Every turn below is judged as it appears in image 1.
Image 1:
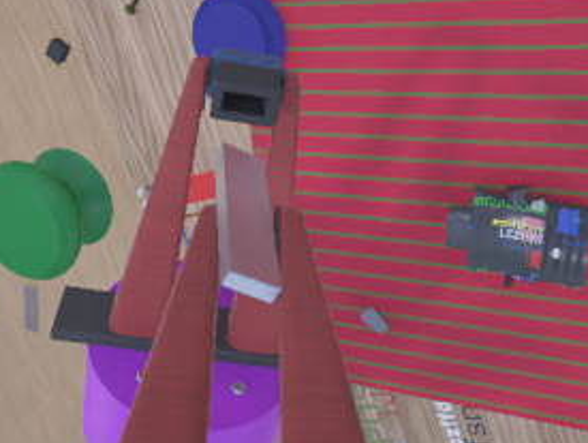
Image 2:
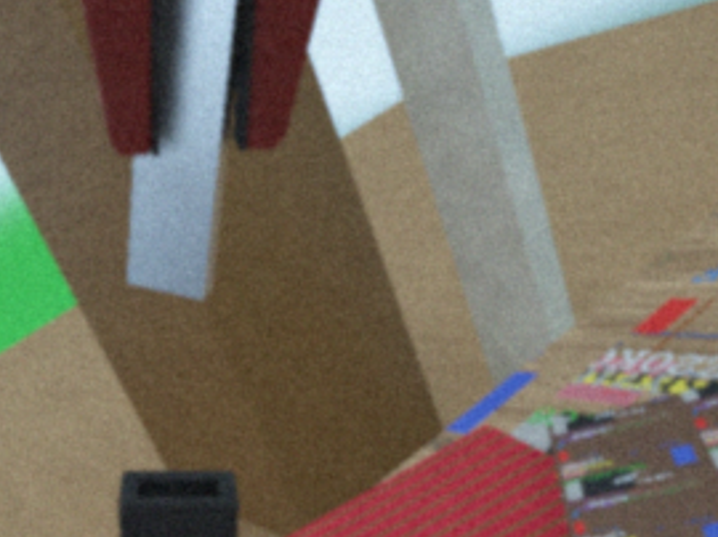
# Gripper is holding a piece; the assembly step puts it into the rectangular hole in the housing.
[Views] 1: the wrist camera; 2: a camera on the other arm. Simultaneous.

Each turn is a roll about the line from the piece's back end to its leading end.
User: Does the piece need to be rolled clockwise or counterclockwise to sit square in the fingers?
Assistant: counterclockwise
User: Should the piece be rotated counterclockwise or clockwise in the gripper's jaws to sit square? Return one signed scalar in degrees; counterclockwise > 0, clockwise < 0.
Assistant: 28
